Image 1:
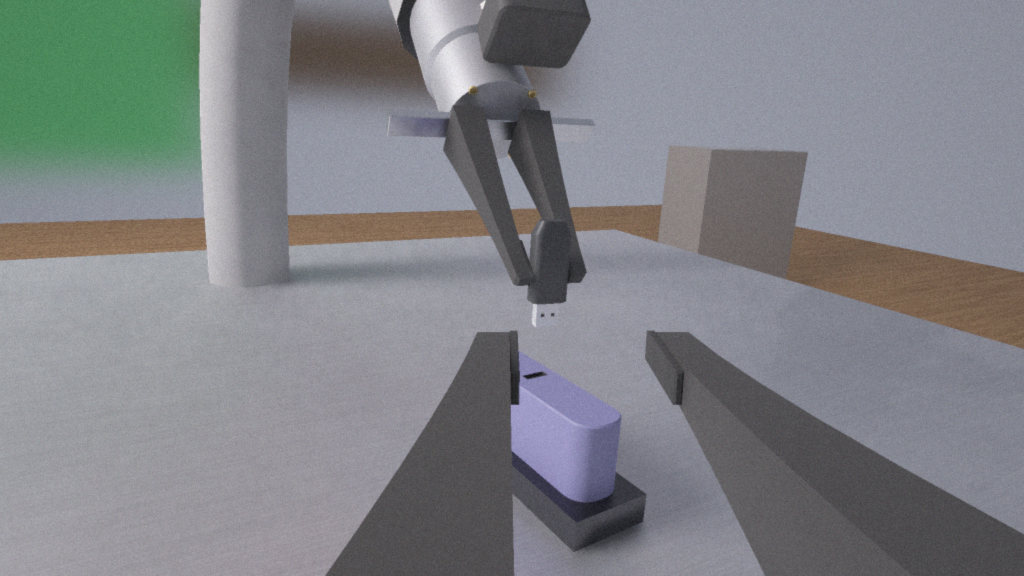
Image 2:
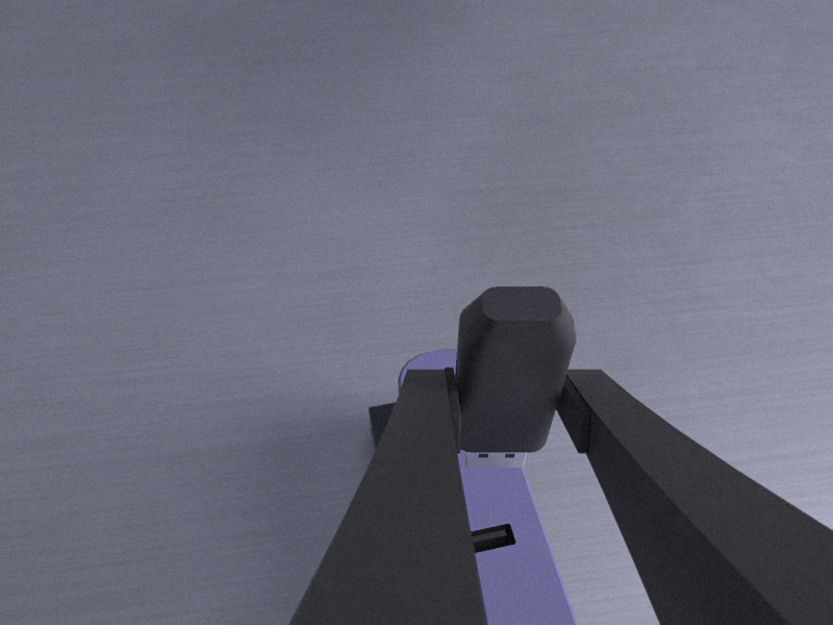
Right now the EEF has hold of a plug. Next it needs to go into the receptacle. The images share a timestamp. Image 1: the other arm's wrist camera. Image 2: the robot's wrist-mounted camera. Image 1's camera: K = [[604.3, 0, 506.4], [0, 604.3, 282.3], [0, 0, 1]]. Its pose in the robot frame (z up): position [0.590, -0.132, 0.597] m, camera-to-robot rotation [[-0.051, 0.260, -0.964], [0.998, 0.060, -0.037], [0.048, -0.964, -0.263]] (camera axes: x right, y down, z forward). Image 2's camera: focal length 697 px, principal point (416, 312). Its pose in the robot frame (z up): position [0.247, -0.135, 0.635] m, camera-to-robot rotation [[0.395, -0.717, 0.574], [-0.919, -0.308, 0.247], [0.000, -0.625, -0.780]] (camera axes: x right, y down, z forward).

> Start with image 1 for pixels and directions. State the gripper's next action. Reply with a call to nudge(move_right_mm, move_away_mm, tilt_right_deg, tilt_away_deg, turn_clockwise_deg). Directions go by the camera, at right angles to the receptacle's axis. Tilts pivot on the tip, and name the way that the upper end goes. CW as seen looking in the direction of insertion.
nudge(-3.2, 5.3, 0, 0, -12)
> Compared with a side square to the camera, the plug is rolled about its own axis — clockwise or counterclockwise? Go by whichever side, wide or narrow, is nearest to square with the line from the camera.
counterclockwise
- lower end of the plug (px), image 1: (544, 324)
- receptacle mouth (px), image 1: (535, 375)
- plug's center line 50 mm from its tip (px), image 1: (552, 221)
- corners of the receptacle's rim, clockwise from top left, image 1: (521, 375), (542, 371), (548, 374), (527, 379)
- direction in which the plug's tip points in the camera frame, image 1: [-0.05, 0.96, 0.27]
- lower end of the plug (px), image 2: (493, 458)
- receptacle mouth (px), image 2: (487, 539)
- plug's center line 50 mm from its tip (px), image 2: (521, 306)
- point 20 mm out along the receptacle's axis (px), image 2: (495, 504)
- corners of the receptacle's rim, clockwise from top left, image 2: (458, 534), (510, 522), (516, 543), (464, 555)
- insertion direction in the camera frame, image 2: [0.00, 0.63, 0.78]
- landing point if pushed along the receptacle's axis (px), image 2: (483, 513)
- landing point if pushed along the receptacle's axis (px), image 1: (541, 380)
